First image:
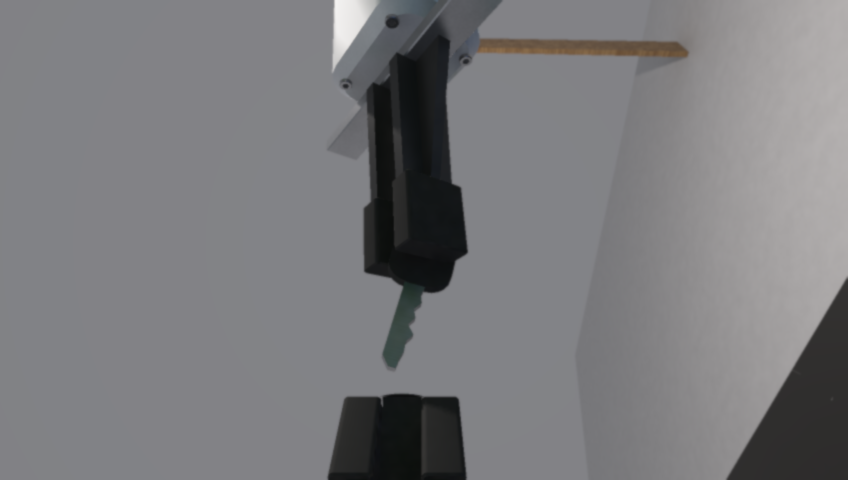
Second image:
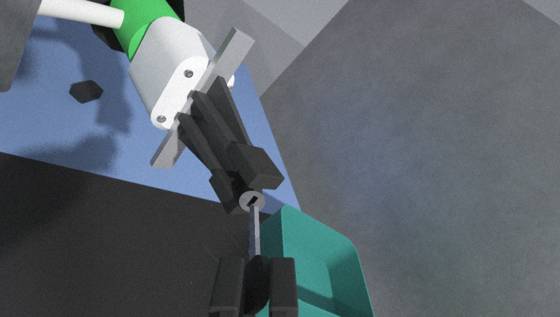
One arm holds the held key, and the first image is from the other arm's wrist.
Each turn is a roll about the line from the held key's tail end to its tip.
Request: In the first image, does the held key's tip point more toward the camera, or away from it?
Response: toward

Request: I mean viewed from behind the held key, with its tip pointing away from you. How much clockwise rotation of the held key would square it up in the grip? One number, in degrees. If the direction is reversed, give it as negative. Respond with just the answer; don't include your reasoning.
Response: -28.3
